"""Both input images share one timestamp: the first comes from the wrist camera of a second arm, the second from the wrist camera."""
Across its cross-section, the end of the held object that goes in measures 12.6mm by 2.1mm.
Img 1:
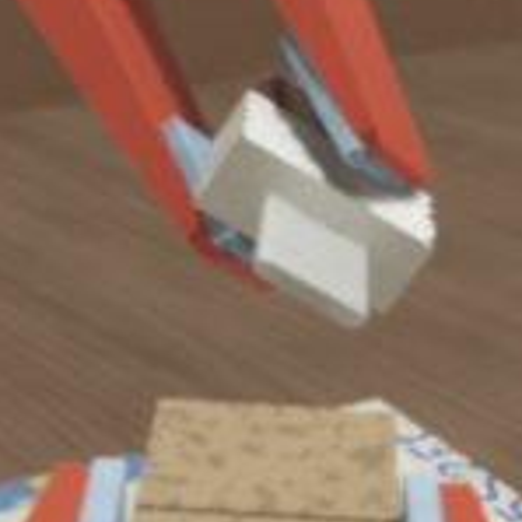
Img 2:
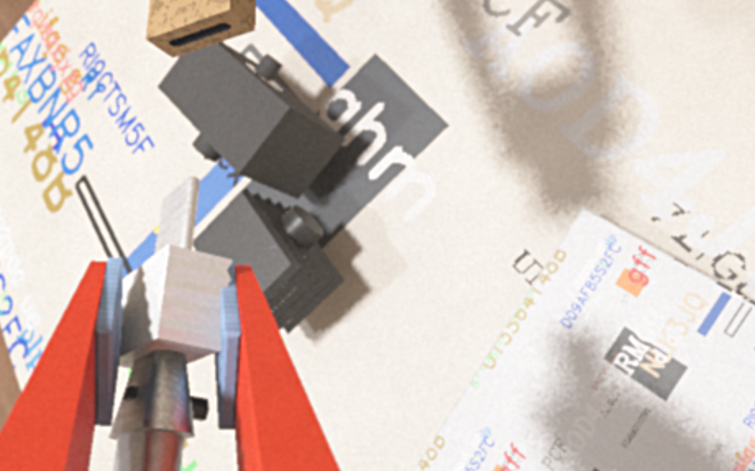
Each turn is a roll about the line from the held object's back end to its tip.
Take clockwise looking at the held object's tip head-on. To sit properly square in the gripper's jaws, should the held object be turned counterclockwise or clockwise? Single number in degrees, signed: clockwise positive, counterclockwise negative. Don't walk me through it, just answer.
20.8

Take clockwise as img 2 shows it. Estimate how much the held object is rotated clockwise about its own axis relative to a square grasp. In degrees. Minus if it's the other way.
20.8

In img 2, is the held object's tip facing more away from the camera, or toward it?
Away

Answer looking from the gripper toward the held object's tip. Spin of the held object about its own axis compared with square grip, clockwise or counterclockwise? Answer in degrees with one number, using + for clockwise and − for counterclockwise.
20.8
